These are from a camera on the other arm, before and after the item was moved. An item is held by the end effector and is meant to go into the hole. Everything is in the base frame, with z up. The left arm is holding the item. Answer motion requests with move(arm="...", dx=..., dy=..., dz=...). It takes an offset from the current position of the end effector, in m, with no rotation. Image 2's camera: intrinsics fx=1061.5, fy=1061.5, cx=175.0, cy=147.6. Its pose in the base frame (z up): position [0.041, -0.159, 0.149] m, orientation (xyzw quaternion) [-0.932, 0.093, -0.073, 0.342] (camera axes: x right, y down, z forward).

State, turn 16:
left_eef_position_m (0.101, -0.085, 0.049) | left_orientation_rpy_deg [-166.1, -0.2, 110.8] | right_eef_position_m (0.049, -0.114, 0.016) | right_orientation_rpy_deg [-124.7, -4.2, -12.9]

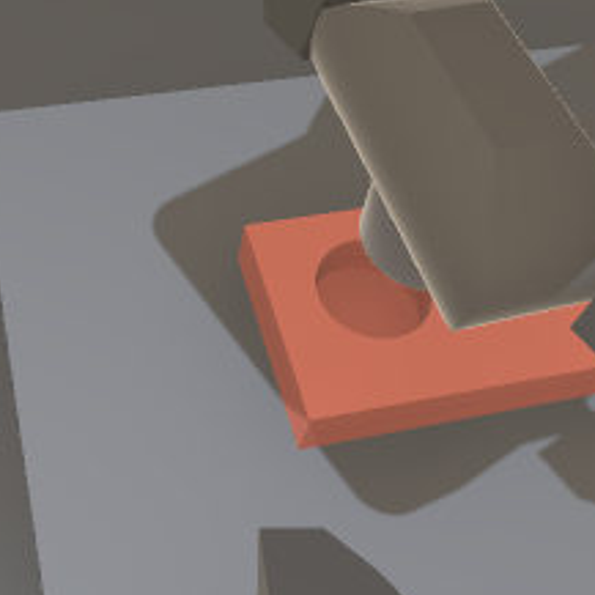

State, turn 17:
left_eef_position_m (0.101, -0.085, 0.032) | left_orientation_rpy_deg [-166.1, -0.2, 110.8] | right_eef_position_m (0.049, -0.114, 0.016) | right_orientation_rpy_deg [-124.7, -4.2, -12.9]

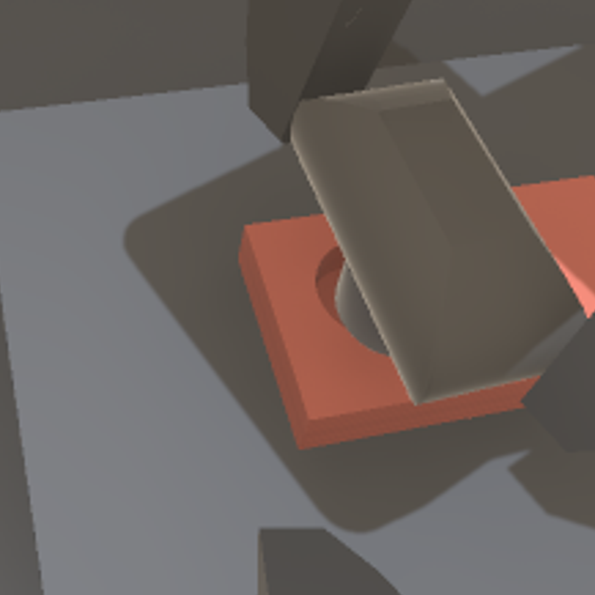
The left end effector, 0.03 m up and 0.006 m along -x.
move(arm="left", dx=-0.006, dy=0.000, dz=0.030)
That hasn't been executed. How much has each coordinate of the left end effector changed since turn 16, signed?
(0.000, 0.000, -0.017)
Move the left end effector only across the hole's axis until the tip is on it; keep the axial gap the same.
move(arm="left", dx=-0.001, dy=0.005, dz=0.000)
